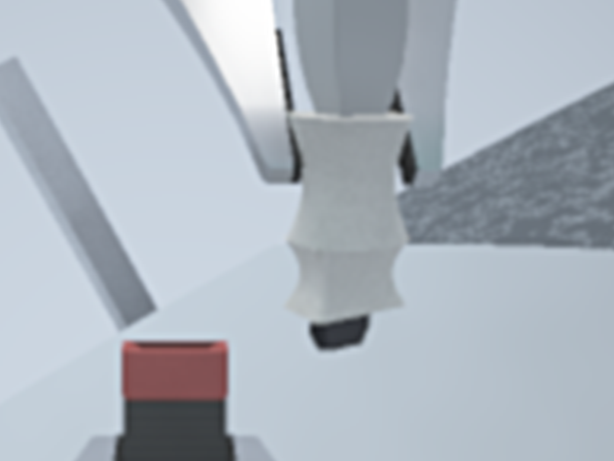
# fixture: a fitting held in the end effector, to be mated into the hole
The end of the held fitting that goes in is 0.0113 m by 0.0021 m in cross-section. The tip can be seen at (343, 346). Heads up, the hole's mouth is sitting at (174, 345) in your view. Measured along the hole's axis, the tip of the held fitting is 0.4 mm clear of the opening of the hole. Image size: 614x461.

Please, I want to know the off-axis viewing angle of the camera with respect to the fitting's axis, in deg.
69.5 deg
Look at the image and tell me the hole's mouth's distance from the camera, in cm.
11.8 cm
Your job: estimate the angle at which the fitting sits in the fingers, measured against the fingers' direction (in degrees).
49.4 deg
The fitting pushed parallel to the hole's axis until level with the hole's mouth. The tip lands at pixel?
(343, 349)
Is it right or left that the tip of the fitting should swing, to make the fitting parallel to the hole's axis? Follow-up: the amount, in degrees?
Left, 1.4 deg
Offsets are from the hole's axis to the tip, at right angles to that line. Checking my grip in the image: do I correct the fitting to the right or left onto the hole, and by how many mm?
Left, 24 mm
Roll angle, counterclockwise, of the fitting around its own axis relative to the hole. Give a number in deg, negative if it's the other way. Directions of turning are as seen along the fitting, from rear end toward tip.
27.9
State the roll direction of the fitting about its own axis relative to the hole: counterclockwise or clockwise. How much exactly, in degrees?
Counterclockwise, 27.9 deg
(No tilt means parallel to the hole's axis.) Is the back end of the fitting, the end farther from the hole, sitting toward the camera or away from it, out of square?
Toward the camera
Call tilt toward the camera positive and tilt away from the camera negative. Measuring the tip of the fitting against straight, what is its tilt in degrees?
-4.7°
